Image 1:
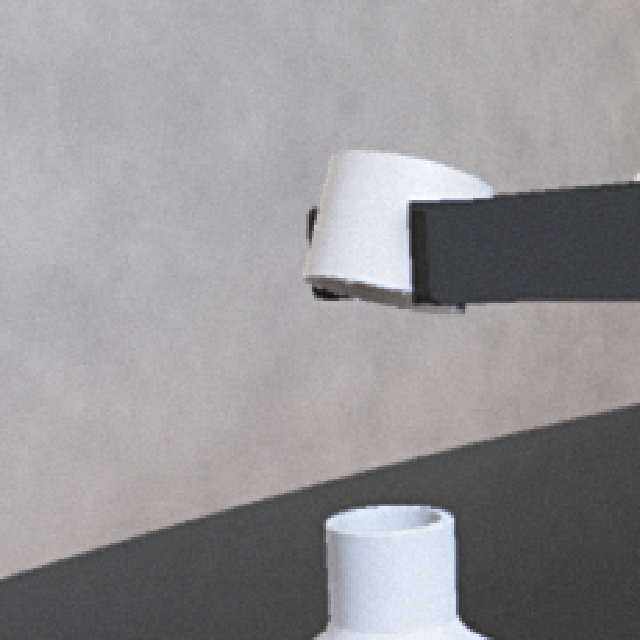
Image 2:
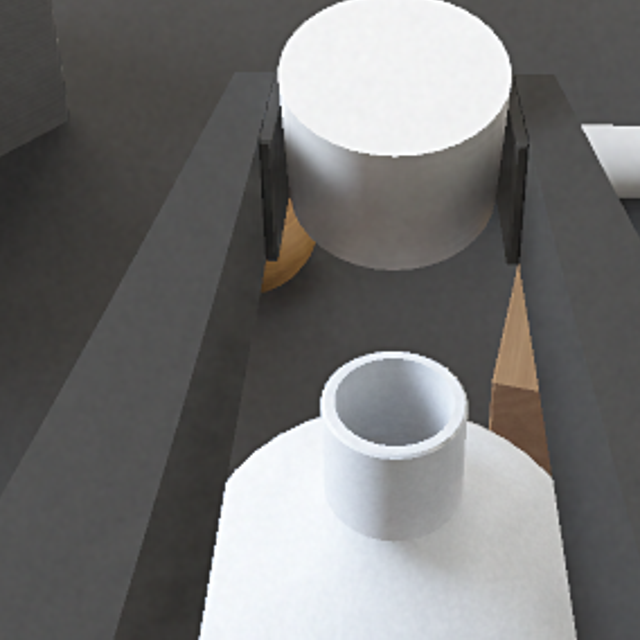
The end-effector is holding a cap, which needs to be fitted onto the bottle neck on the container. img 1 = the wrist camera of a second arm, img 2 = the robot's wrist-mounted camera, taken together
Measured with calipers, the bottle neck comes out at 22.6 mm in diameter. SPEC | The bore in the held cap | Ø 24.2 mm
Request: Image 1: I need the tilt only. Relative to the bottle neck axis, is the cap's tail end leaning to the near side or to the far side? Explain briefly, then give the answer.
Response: If it were straight, the cap would be seen about 87° from end-on
It's seen about 96° from end-on
Its tail end leans 96 - 87 = 9° to the far side, so its bottom points to the near side
Final answer: Far side

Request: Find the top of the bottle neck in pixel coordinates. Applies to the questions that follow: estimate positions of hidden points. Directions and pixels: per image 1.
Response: (389, 518)

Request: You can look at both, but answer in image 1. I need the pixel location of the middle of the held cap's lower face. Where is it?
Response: (383, 296)

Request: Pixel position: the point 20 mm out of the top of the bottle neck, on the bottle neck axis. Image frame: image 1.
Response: (384, 407)

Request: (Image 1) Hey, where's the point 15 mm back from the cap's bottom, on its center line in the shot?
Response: (402, 213)

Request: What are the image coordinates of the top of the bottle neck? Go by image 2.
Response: (394, 400)

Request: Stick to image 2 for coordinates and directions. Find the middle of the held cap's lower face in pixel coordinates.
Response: (392, 185)

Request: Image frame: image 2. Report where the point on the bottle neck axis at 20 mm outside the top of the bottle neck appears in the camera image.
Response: (395, 297)

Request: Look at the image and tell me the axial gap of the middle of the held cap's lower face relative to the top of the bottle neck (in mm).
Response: 39.3

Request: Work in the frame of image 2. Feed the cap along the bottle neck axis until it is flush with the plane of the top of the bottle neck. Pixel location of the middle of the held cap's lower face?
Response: (390, 401)

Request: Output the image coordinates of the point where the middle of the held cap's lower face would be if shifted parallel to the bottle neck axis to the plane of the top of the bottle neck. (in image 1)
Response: (392, 519)

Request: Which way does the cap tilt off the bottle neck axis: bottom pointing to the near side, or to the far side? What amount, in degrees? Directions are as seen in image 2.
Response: 18 degrees to the far side

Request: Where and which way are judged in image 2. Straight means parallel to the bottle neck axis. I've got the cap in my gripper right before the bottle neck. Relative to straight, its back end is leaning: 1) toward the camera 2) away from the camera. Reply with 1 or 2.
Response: 1
